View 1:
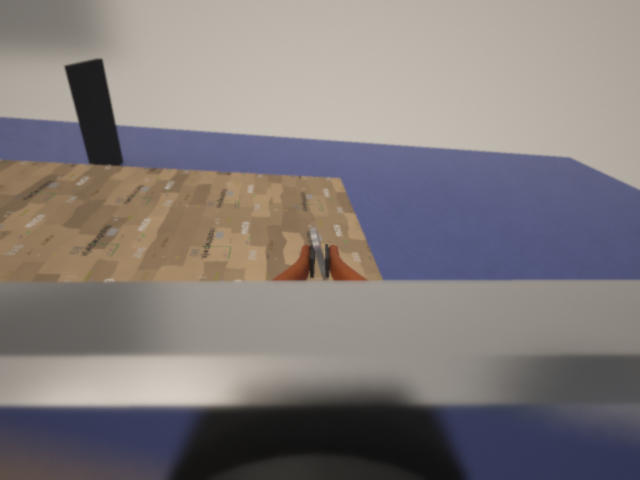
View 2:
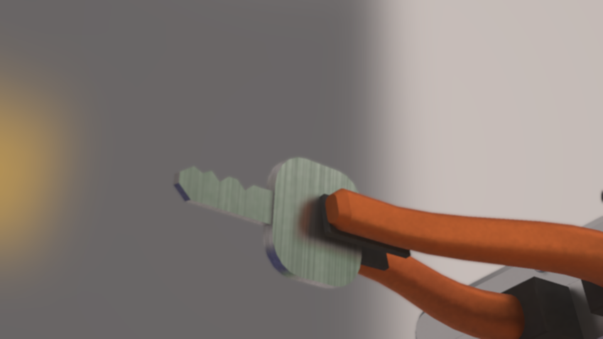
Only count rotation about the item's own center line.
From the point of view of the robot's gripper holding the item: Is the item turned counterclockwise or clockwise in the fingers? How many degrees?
Counterclockwise, 15°

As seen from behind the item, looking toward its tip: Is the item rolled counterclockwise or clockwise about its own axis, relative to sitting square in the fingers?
Counterclockwise

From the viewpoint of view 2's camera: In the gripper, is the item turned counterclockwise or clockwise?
Clockwise

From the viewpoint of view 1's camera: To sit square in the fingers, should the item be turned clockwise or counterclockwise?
Clockwise
